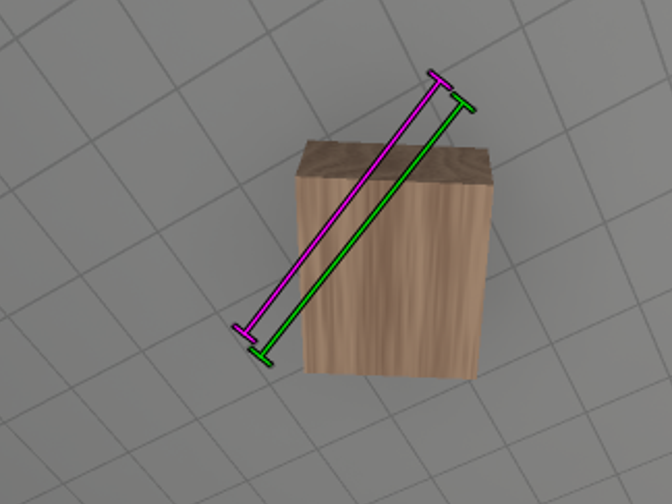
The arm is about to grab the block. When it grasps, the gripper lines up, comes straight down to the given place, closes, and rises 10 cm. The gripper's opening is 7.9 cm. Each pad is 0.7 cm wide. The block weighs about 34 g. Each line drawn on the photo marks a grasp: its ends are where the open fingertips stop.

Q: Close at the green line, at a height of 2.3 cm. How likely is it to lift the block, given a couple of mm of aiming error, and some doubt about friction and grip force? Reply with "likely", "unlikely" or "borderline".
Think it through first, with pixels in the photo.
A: Open fingertips: (260, 356) and (463, 102)
Way in: clear.
The fingers overlap it by 0.4 cm from their tips.
They meet a corner or a slope.
That's too steep for friction to hold.
Answer: unlikely
